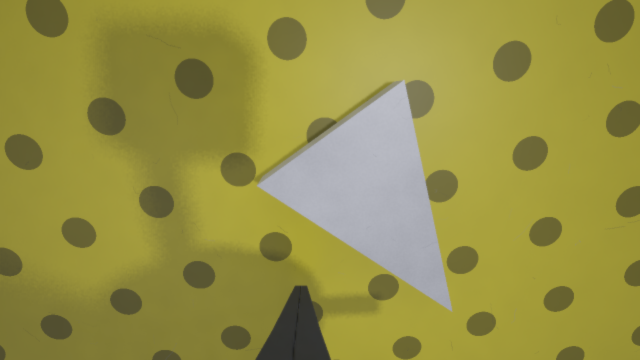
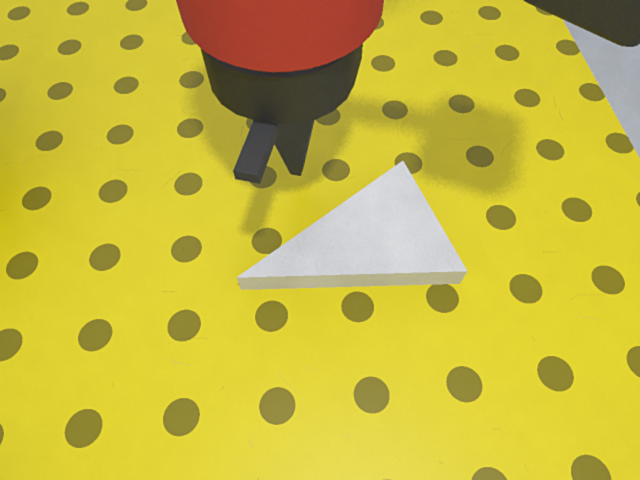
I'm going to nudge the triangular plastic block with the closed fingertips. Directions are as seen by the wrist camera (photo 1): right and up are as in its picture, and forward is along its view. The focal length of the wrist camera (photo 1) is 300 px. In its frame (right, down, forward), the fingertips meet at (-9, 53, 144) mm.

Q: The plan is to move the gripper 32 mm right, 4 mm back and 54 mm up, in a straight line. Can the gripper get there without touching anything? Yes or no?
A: No

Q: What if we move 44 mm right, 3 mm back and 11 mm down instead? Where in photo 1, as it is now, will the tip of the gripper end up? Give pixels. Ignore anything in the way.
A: (394, 314)

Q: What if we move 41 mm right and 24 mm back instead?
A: (400, 311)

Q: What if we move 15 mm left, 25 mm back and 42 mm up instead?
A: (260, 206)

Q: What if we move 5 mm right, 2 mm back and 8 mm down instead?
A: (312, 307)

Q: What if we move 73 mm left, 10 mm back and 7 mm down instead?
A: (135, 312)
